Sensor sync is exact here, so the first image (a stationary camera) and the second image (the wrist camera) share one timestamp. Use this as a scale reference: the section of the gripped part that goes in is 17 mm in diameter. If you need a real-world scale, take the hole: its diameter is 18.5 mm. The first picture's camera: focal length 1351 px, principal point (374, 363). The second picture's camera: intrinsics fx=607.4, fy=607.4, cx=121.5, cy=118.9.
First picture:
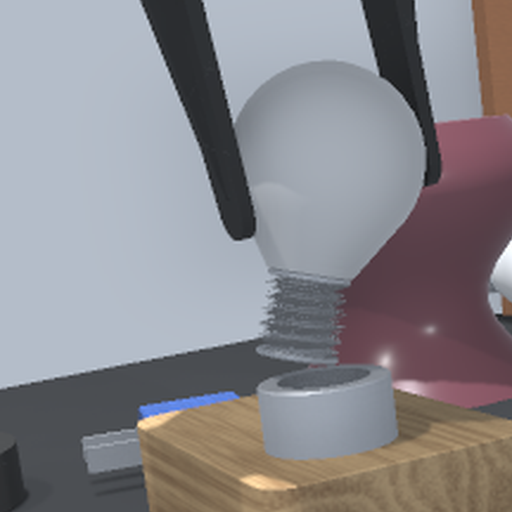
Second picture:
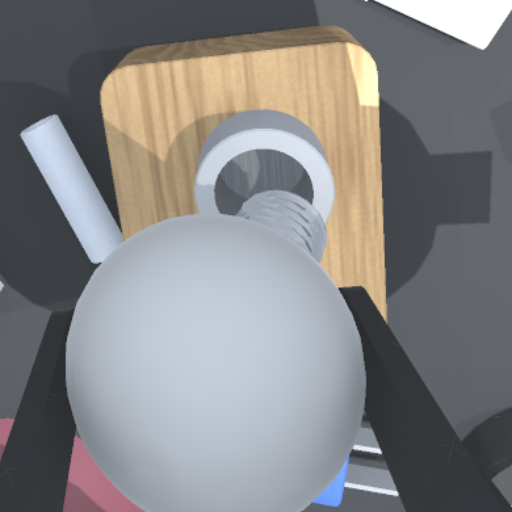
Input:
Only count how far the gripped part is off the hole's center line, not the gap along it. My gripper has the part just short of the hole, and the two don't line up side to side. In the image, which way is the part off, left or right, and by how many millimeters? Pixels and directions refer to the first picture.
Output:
Left, 4.8 mm
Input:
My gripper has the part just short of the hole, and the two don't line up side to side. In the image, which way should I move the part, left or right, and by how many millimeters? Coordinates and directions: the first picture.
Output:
Right, 4.8 mm
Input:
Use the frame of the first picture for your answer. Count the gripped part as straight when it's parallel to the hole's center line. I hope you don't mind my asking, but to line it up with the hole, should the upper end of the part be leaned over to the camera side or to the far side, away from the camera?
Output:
Camera side
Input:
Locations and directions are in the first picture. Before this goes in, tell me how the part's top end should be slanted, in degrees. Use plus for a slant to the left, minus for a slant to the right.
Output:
+15.9°
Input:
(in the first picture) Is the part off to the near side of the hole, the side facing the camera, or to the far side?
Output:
far
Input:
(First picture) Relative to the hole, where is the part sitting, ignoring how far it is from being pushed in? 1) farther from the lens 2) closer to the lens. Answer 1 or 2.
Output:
1
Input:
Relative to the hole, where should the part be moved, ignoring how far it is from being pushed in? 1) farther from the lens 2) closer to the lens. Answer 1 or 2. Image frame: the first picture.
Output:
2
